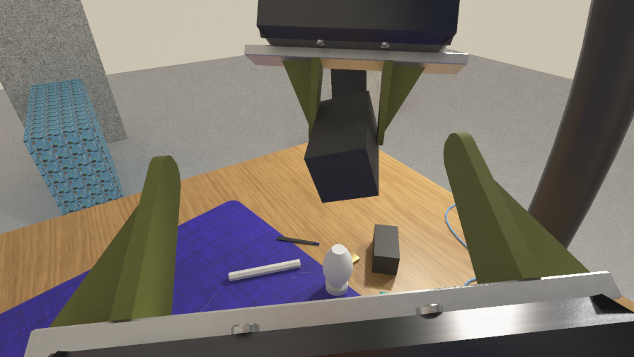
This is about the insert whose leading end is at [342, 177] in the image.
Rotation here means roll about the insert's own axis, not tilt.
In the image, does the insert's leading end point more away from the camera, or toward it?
Toward

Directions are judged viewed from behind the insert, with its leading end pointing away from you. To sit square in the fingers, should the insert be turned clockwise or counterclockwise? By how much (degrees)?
17 deg counterclockwise

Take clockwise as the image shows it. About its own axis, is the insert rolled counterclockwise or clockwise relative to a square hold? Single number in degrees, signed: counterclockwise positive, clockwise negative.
17

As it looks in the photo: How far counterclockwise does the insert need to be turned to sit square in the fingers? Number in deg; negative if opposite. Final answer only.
-17

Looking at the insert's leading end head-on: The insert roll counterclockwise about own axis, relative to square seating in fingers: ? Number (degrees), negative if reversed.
17
